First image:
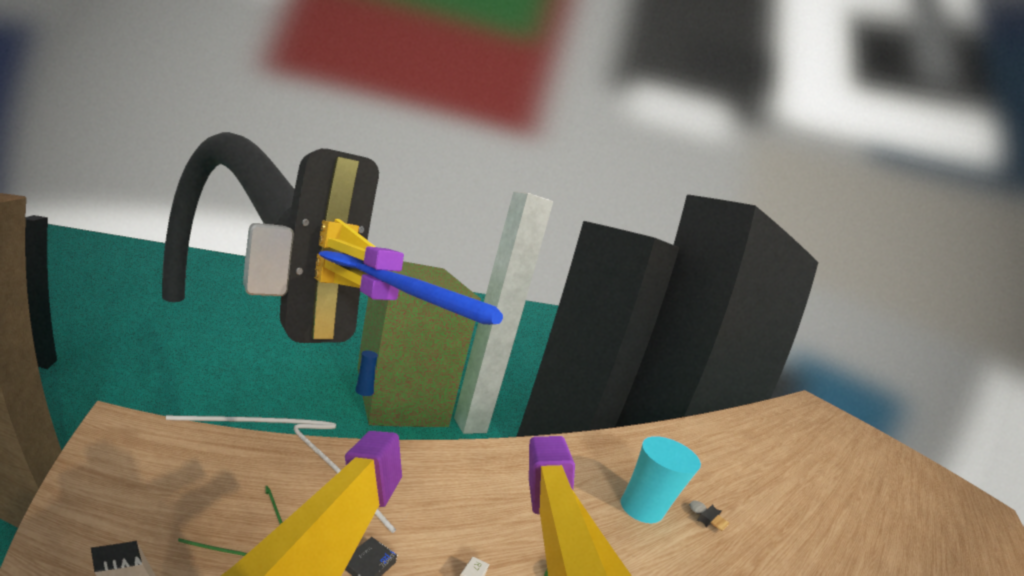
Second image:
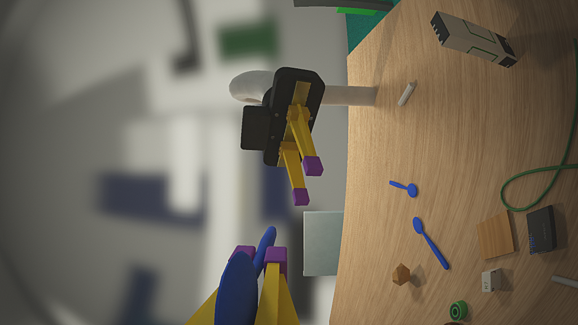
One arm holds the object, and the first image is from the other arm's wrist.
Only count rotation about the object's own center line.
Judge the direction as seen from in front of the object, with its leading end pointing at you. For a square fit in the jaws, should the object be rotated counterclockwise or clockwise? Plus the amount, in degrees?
Counterclockwise, 5.6°

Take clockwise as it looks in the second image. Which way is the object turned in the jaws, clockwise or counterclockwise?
Counterclockwise

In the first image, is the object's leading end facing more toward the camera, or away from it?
Toward
